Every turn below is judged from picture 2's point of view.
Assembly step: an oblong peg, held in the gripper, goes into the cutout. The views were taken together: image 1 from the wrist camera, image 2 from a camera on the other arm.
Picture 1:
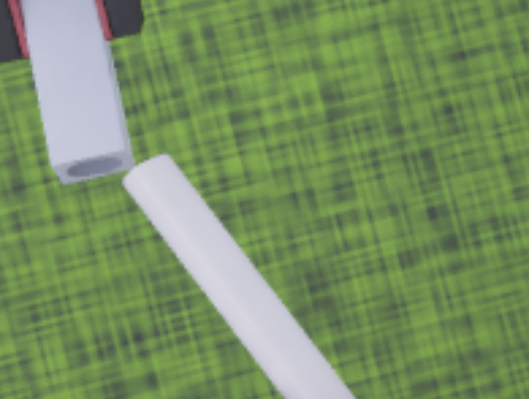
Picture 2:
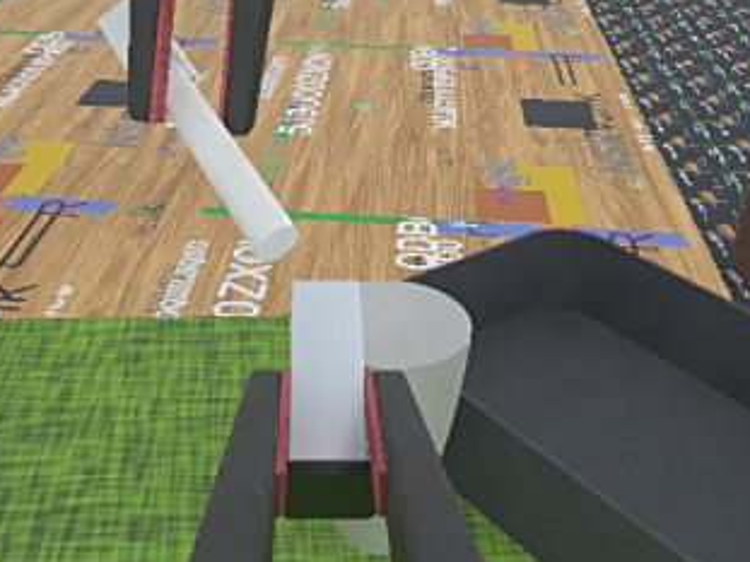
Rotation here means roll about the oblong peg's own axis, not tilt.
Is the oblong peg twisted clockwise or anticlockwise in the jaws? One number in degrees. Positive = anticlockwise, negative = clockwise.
+31

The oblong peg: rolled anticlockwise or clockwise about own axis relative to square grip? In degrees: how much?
anticlockwise, 31 degrees
